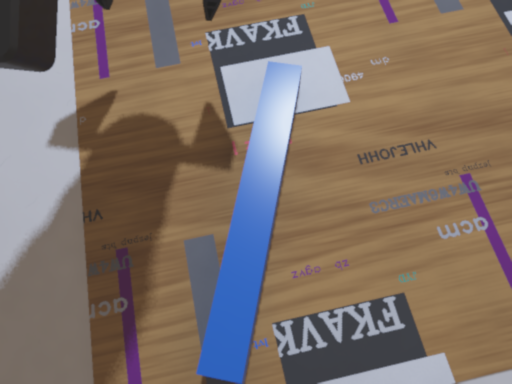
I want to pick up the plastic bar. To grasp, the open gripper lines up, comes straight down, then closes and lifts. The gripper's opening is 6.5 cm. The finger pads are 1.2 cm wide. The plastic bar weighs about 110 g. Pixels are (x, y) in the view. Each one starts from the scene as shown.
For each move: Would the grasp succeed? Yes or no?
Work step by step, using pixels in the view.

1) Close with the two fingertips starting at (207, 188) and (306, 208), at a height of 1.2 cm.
Way in: clear.
The fingers overlap it by 1.2 cm from their tips.
Width at the pads: 2.4 cm
Once gripped, the pads press on it head-on.
Weight: about 110 g
Center of mass: (257, 204), 0.4 cm horizontally from the middle of where it's gripped
The pads can hold that.
Answer: Yes

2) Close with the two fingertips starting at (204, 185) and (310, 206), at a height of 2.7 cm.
Way in: clear.
Between the pads: nothing. They close 0.4 cm short of it.
Answer: No
